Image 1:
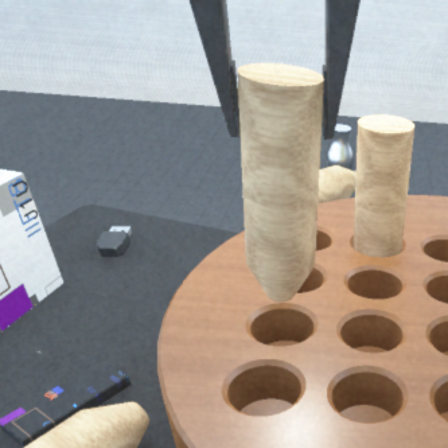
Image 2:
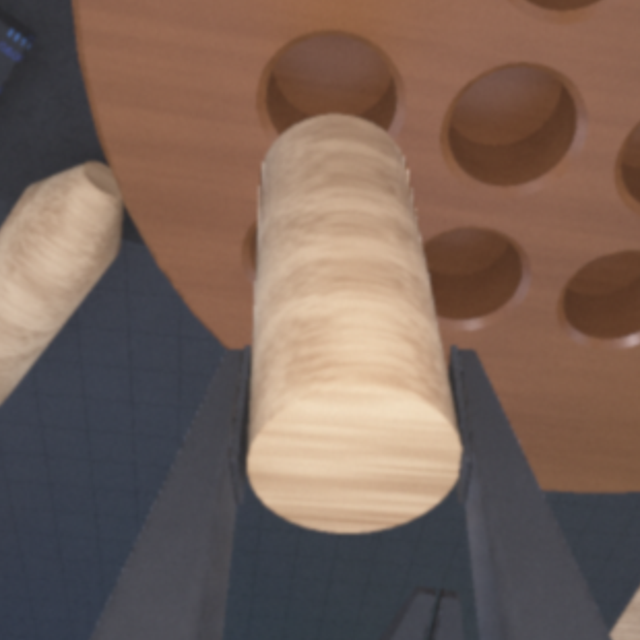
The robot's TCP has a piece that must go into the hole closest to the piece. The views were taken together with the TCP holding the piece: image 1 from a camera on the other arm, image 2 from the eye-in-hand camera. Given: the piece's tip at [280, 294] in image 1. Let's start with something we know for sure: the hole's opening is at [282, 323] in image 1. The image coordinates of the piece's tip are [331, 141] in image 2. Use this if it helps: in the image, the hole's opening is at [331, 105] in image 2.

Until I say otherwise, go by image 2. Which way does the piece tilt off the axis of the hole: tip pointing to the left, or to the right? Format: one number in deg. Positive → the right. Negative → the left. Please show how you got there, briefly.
Tip at [331, 141]
50 mm back along its center line: [341, 285]
If it were straight, that would be at [326, 286]
The difference has a component of 15.5 px to the right
At about 5.96 px/mm, that's 15.5 / 5.96 = 2.6 mm
Its tail end leans asin(2.6 / 50) = 3° that way, so its tip points to the left
Final answer: -3
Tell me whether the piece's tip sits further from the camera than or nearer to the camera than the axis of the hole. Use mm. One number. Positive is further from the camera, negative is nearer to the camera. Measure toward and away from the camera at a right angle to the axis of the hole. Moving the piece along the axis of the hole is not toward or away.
0.0
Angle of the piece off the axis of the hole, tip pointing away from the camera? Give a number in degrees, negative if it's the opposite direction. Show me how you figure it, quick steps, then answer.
If it were straight, the piece would be seen about 28° from end-on
It's seen about 28° from end-on
Its tail end leans 28 - 28 = 0°
Final answer: 0
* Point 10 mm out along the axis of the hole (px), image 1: [281, 305]
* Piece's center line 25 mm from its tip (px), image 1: [281, 244]
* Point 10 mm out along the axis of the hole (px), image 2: [330, 126]
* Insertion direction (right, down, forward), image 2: [0.00, -0.69, 0.72]
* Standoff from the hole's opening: 16.3 mm
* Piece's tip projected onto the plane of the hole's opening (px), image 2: [332, 105]
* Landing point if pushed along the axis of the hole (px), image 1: [282, 323]
